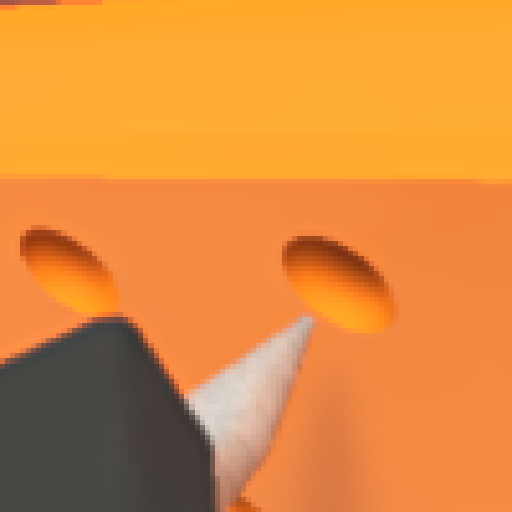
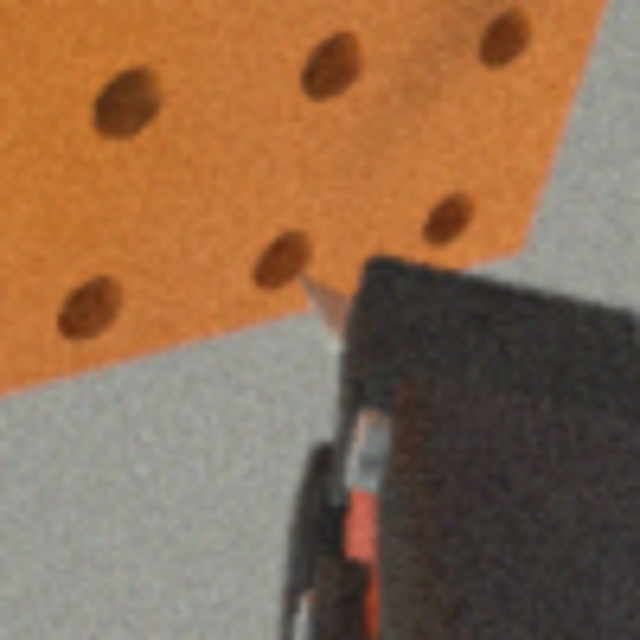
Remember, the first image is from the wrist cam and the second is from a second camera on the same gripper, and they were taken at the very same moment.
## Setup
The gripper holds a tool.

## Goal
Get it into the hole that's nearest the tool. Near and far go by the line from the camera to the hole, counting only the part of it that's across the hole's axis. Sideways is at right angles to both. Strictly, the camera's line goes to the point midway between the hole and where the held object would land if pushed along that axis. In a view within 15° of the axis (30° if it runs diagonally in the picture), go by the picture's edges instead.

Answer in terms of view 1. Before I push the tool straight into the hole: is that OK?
Yes. It's lined up and straight, so slide it straight in.
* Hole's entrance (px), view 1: (338, 284)
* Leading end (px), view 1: (309, 321)
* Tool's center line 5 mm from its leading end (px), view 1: (256, 389)
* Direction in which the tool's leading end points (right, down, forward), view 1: [0.60, -0.72, 0.34]
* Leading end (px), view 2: (301, 277)
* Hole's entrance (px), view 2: (284, 260)
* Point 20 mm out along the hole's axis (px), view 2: (419, 394)
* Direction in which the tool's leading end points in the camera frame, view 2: [-0.57, -0.61, 0.55]
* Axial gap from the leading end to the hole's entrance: 2.8 mm
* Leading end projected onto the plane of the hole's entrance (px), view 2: (284, 260)
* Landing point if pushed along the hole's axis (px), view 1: (338, 284)
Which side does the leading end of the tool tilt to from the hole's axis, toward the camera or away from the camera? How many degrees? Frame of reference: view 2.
0.0°
